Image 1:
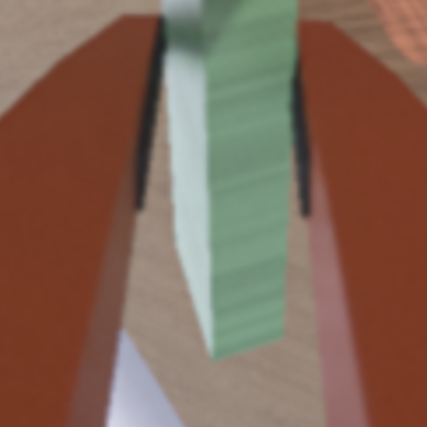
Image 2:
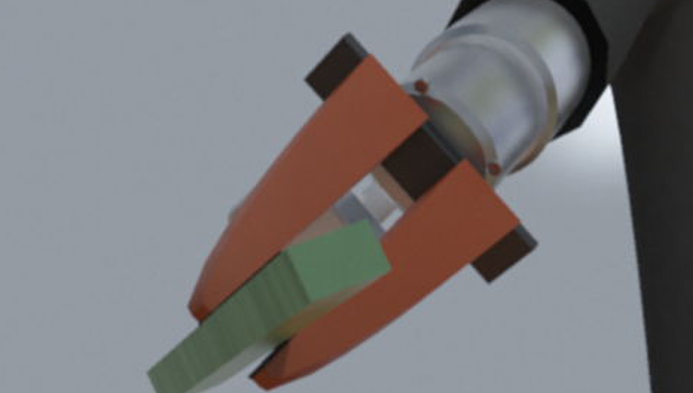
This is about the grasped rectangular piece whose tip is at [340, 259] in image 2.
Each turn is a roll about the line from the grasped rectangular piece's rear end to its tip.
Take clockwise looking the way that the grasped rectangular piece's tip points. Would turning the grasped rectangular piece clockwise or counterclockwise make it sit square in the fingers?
Clockwise

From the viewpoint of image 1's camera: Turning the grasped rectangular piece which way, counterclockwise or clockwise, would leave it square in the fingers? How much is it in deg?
Clockwise, 19°

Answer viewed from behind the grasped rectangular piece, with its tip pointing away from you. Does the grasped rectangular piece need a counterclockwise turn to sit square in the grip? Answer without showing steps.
No
